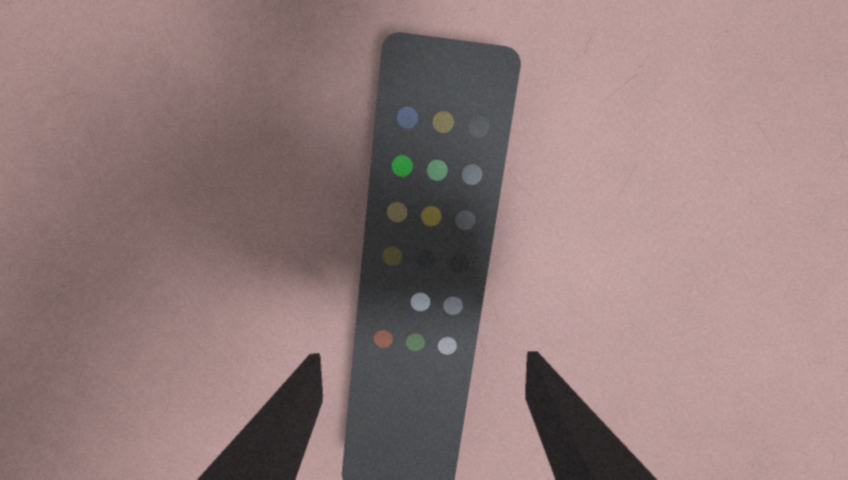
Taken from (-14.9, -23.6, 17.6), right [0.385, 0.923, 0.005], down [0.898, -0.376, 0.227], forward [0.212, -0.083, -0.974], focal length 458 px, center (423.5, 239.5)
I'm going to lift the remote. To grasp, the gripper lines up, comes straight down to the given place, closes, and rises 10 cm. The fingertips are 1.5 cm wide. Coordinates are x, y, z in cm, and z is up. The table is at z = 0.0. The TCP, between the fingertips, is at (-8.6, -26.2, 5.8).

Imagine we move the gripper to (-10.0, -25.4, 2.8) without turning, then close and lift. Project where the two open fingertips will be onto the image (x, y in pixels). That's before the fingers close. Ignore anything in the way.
(342, 289) and (513, 287)

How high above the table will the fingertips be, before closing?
2.8 cm

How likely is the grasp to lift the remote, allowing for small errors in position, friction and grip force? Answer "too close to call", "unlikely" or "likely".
unlikely
